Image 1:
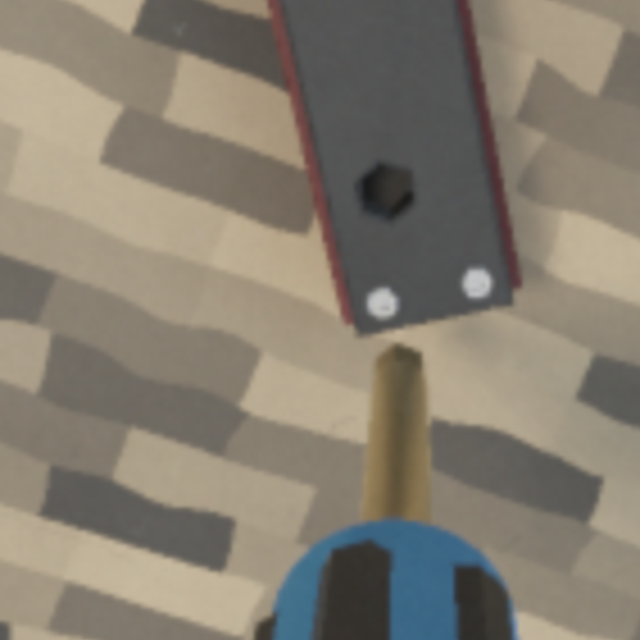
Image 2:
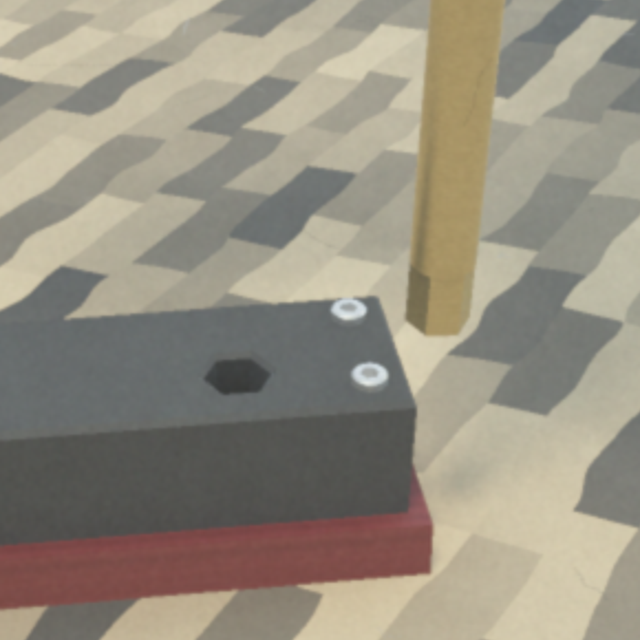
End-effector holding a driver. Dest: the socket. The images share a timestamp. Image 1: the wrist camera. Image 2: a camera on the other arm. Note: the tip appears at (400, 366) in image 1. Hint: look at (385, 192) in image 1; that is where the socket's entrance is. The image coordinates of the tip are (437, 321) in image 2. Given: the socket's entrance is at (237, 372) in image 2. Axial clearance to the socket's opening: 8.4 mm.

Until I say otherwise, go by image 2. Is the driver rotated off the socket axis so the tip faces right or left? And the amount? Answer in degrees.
0°
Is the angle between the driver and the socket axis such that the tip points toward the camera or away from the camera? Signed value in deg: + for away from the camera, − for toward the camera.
2
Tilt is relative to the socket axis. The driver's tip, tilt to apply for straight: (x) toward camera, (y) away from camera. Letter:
x
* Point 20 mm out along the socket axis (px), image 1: (387, 219)
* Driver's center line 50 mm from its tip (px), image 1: (397, 495)
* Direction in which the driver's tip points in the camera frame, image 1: [0.01, -0.32, 0.95]
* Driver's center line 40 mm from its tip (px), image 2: (462, 51)
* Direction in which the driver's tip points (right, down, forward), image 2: [0.03, 0.75, 0.66]
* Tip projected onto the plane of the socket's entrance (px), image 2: (432, 372)
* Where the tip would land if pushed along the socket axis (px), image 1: (399, 350)
